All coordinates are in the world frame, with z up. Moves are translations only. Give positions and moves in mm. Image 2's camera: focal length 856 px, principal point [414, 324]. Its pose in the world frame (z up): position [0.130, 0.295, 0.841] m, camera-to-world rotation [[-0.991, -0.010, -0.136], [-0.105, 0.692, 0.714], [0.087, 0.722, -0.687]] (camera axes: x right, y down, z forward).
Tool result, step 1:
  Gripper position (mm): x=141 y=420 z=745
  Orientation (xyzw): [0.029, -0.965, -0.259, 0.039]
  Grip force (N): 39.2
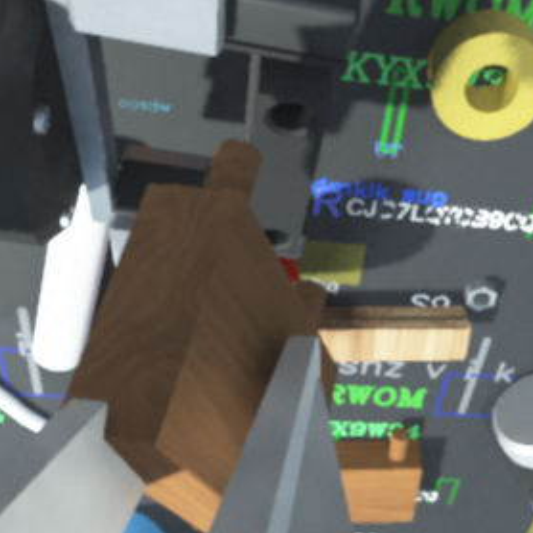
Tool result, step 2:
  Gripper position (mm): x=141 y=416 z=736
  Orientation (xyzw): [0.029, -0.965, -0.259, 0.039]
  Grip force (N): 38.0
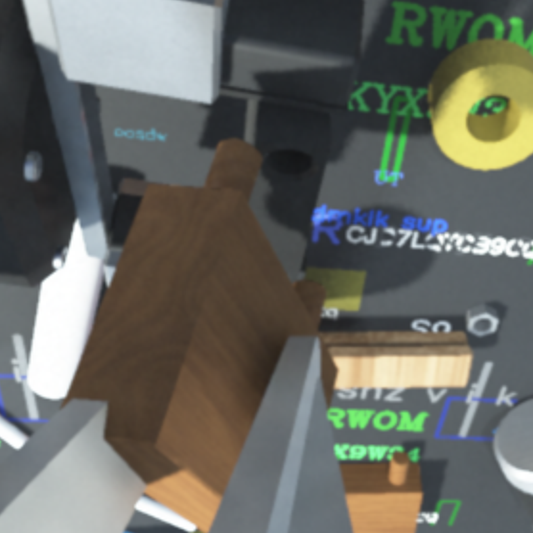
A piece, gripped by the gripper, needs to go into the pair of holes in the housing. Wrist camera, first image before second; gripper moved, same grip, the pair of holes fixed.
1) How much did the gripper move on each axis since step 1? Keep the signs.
x=0 y=-4 z=-9

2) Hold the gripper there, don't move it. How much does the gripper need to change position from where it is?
x=0 y=0 z=0

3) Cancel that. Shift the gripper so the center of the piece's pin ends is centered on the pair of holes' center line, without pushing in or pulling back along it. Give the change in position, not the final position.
x=1 y=7 z=-3
